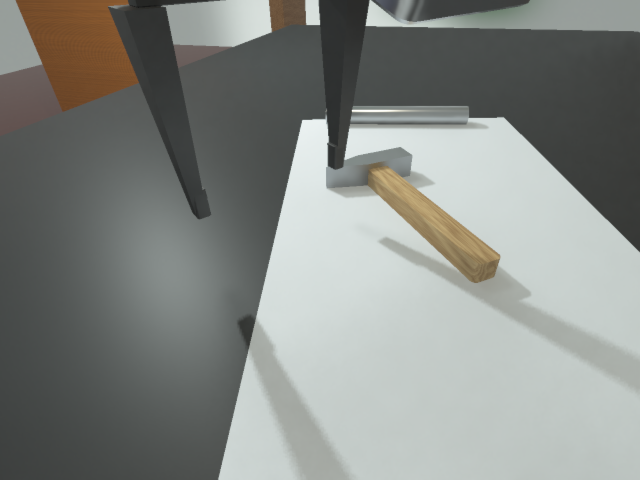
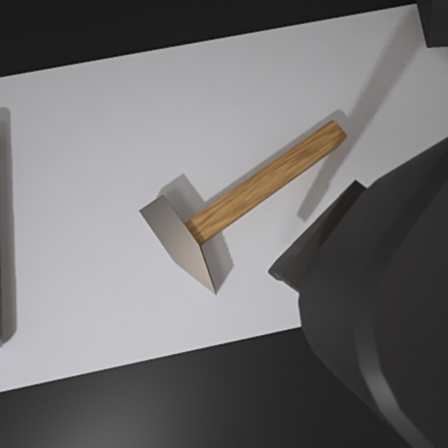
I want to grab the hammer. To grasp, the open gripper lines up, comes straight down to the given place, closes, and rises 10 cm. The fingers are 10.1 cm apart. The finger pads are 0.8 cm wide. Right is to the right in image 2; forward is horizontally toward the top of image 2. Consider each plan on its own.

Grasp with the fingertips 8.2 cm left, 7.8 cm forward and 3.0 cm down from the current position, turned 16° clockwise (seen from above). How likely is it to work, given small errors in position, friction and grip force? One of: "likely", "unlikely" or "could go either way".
likely

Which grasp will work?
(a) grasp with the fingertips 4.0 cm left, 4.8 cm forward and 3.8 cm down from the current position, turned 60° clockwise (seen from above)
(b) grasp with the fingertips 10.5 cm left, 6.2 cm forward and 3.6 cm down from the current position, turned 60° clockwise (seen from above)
(b)

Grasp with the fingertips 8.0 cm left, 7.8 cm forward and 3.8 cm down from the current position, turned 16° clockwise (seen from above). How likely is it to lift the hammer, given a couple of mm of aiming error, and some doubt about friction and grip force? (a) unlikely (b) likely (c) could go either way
b

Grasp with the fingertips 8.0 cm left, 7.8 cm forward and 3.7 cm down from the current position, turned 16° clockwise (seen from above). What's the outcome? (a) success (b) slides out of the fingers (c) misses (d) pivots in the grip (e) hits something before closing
a

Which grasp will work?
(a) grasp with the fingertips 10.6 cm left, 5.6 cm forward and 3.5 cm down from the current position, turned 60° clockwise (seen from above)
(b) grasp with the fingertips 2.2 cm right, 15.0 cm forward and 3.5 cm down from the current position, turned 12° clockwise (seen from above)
(a)
